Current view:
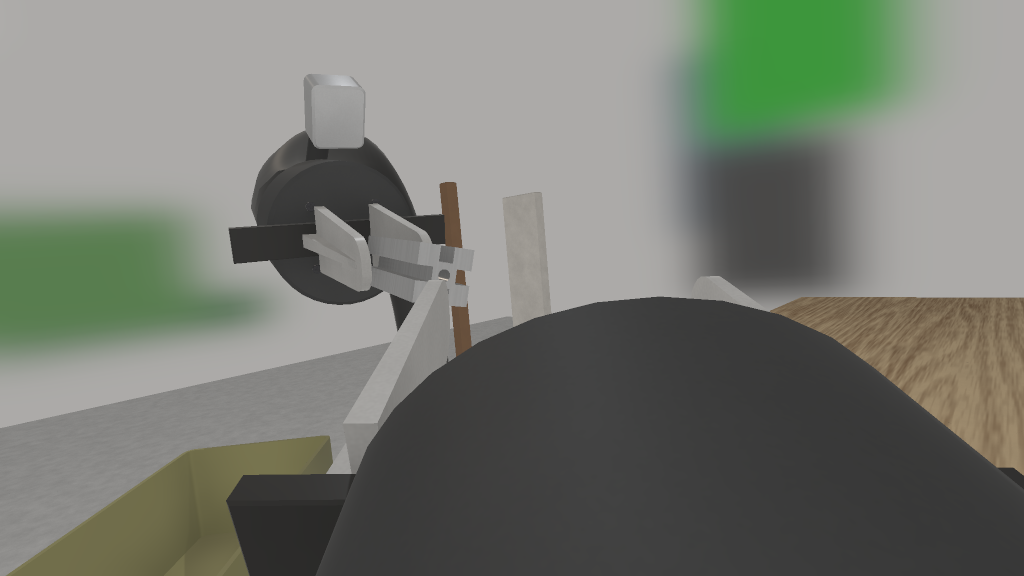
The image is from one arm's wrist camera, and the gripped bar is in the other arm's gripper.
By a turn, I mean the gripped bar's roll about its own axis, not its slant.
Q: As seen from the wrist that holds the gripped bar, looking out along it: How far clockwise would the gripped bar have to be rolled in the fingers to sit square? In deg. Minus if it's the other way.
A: 13
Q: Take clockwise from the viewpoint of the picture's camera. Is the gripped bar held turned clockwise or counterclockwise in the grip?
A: clockwise
